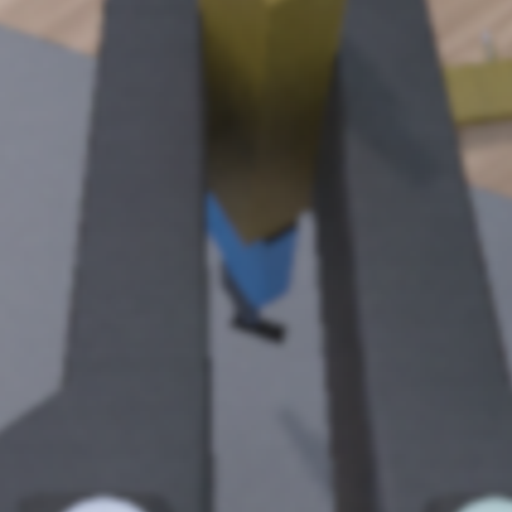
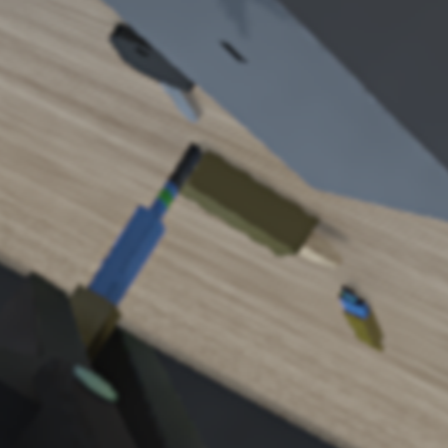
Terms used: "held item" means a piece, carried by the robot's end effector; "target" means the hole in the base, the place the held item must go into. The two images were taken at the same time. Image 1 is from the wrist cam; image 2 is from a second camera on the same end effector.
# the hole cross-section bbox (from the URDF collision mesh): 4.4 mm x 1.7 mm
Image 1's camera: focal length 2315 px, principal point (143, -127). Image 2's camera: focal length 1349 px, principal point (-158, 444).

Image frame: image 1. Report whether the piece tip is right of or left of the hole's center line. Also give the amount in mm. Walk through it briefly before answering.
Tip at (239, 302), hole at (258, 326)
Gap along the axis ≈ 12.2 mm
Pushed straight in, it lands at (234, 358)
Its miss has a component of 20.7 px left
Scale that way ≈ 13.11 px/mm
Offset = 20.7 / 13.11 = 1.6 mm
So: left, 1.6 mm
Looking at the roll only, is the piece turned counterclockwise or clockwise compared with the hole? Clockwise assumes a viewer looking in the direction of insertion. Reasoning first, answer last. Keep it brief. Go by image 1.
Across its tip, its midline runs from (232, 306) to (246, 298)
Matched to the hole, that would run from (237, 309) to (242, 295)
So it's rolled about 39° clockwise
So: clockwise
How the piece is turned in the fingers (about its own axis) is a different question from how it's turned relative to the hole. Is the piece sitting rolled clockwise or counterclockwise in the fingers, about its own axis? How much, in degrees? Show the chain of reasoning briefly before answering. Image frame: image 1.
Across its tip, its midline runs from (232, 306) to (246, 298)
Square in the fingers, that would run from (231, 302) to (247, 302)
So it's rolled about 31° counterclockwise
So: counterclockwise, 31 degrees
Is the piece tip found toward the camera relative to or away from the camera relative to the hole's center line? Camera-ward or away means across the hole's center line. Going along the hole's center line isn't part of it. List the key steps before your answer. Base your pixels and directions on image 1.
Image 1: tip at (239, 302), hole at (258, 326)
Image 2: tip at (197, 148), hole at (232, 51)
Let g be the gap along the axis, d the offset away from image 1's camera, and s the offset to the right in image 1
s ≈ -1.6 mm
In image 1 it looks 1.5 mm out along the axis: 0.34 g + 0.94 d + 0.01 s = 1.5
In image 2 it looks 11.1 mm out along the axis: 0.96 g + 0.27 d - 0.12 s = 11.1
Solving: g = 12.1 mm, d = -2.8 mm
So: toward
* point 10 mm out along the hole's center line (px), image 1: (264, 280)
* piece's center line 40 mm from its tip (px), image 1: (264, 53)
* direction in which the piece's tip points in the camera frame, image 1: [0.00, 0.51, 0.86]
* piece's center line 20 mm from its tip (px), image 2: (104, 293)
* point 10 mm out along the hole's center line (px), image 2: (186, 124)
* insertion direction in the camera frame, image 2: [0.52, -0.85, -0.08]
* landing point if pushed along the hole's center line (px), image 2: (254, 58)
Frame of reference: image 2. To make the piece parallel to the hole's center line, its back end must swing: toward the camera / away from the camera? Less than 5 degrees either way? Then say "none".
none
